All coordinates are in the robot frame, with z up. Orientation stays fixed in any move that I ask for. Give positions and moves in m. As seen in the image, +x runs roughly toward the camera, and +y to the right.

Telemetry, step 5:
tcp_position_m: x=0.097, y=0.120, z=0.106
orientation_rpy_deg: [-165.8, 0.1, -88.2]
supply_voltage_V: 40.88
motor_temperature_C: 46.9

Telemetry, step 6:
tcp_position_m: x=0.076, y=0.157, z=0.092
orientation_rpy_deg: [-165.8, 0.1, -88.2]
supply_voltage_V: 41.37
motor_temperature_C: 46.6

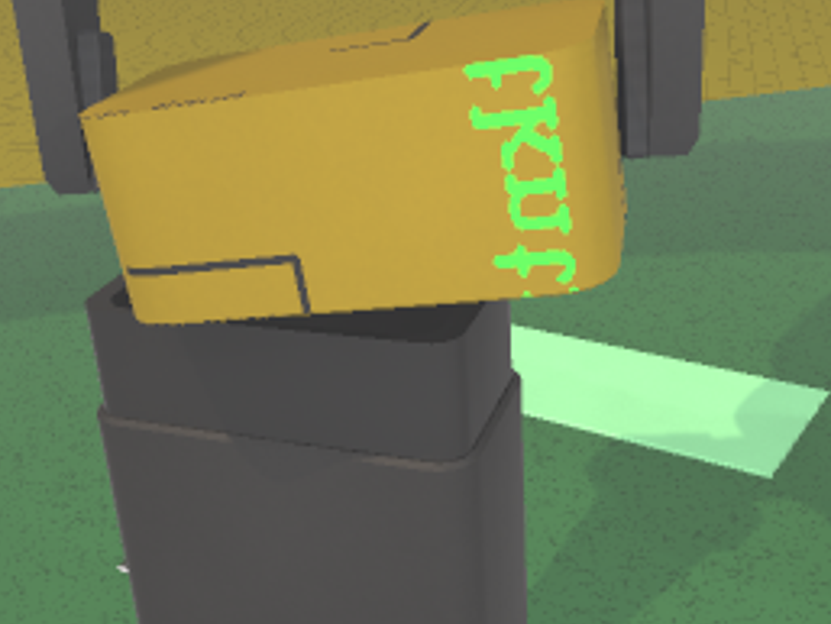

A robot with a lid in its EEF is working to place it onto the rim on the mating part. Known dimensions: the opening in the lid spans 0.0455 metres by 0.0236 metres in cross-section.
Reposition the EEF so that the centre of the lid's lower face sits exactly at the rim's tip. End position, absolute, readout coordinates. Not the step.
x=0.068, y=0.146, z=0.086

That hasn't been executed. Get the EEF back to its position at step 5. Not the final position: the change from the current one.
x=0.021, y=-0.037, z=0.014
